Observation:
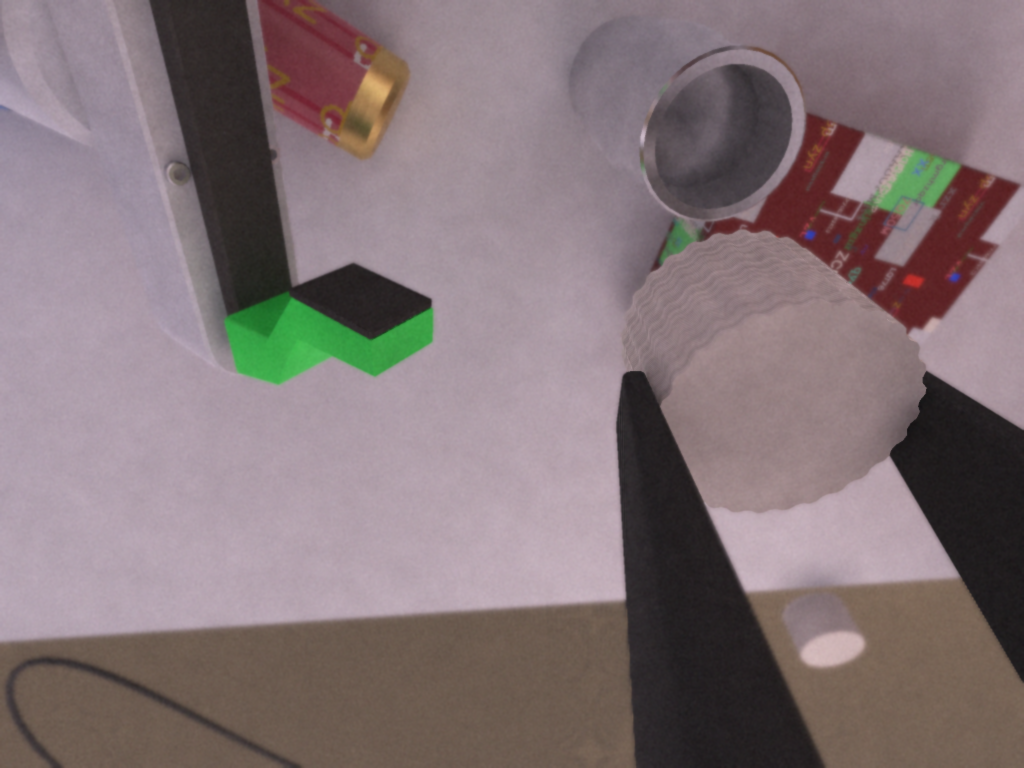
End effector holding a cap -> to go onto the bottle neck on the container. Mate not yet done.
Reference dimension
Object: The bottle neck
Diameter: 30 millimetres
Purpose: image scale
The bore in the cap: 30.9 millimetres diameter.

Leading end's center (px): (723, 330)
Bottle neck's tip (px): (722, 141)
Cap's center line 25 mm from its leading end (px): (785, 420)
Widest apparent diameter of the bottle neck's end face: 182 px
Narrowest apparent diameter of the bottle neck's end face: 146 px
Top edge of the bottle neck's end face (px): (740, 49)
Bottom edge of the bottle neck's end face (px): (707, 219)
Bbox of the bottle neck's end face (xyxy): [643, 50, 803, 219]
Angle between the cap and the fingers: 5°
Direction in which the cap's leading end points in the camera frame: [-0.02, -0.56, 0.83]
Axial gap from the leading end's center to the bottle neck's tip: 25.0 mm
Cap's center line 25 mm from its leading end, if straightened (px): (785, 419)
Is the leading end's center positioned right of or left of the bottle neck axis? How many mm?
Left, 2.9 mm
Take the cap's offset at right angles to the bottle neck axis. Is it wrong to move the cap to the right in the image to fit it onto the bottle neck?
No
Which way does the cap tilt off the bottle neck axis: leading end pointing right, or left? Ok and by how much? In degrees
0°
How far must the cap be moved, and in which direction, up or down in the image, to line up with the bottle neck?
25.4 mm up
